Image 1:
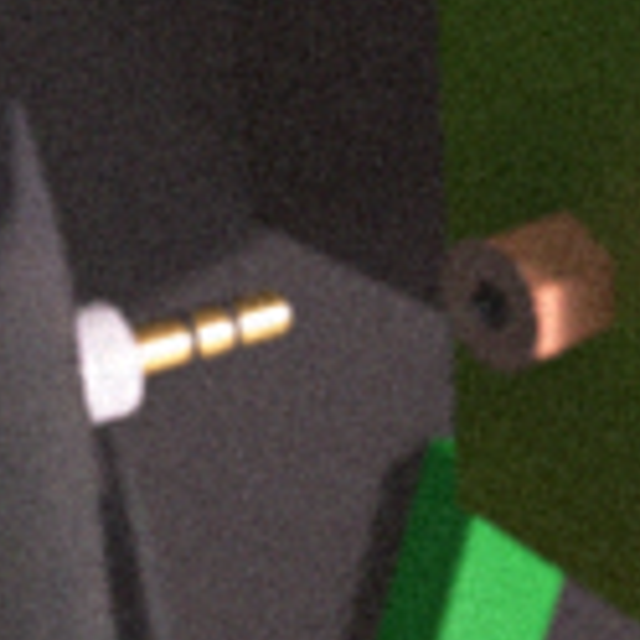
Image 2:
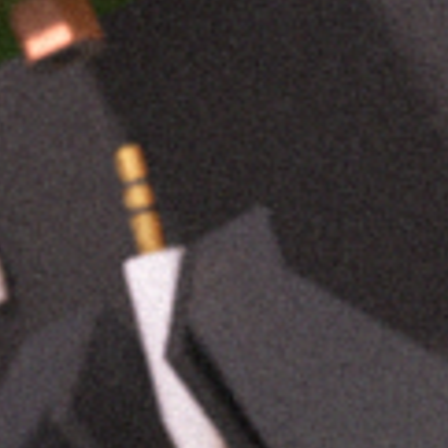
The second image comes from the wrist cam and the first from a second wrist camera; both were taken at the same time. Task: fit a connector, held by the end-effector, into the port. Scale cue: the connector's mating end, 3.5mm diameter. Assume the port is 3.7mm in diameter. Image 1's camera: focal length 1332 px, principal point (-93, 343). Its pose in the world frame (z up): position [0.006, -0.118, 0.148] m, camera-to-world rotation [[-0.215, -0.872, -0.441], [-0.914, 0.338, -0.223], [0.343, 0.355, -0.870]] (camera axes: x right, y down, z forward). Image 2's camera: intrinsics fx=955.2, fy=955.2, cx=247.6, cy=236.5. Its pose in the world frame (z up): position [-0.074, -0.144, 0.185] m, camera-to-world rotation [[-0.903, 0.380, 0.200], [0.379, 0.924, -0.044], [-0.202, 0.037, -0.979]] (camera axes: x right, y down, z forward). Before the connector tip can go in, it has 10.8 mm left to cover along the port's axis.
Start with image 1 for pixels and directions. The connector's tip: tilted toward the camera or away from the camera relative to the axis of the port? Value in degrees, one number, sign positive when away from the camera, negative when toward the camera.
+6
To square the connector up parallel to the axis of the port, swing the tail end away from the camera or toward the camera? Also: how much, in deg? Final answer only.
Away, 6 degrees
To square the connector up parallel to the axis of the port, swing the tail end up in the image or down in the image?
Down
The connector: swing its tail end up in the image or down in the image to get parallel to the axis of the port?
Down
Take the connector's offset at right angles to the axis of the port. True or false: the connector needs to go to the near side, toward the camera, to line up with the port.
True
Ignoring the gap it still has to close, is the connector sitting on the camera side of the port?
No
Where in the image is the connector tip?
(277, 310)
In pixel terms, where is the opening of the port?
(489, 305)
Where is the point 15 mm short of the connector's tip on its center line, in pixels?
(98, 361)
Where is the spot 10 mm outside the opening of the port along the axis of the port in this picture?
(368, 355)
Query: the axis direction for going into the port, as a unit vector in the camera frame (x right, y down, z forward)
[0.91, -0.34, 0.22]
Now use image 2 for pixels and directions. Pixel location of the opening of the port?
(67, 56)
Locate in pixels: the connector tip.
(126, 147)
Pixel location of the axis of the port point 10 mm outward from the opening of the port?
(99, 136)
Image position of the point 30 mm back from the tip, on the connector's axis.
(187, 382)
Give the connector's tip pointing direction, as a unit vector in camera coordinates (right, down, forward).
[-0.26, -0.96, 0.06]
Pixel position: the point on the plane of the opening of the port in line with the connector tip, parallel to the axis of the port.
(94, 68)
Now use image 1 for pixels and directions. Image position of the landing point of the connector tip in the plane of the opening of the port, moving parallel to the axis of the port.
(400, 262)
